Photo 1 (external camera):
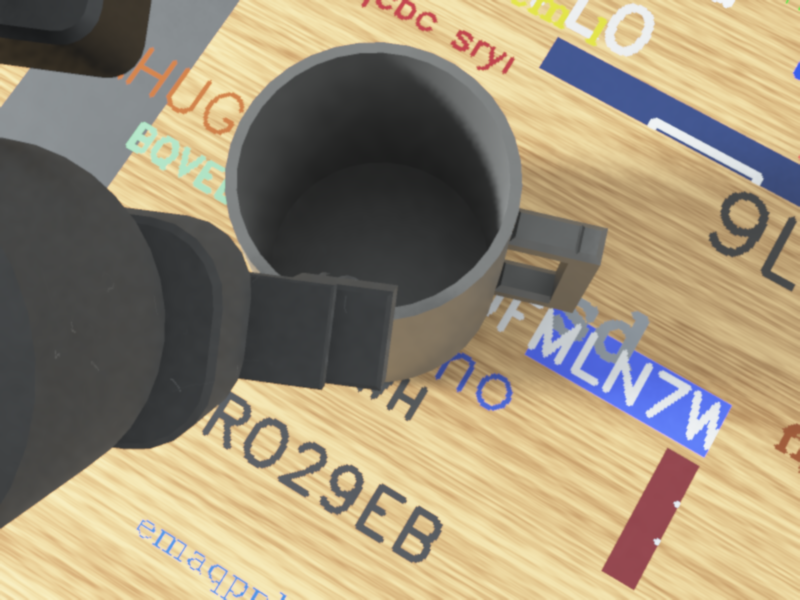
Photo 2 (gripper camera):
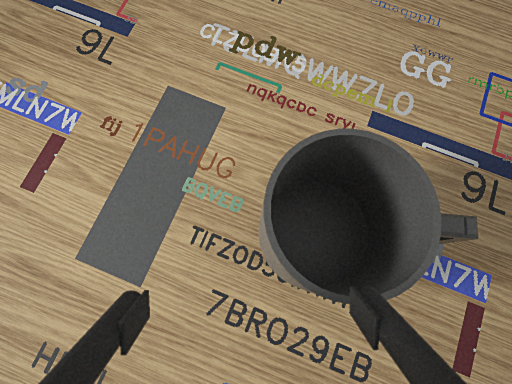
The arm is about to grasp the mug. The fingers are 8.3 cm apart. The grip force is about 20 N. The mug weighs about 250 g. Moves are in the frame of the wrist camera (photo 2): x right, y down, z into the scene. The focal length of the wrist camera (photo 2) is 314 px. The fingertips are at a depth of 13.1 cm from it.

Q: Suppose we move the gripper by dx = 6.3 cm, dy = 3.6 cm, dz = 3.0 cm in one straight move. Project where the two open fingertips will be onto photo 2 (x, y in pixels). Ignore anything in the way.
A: [293, 353] and [453, 350]

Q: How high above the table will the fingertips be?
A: 6.6 cm

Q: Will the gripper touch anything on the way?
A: No
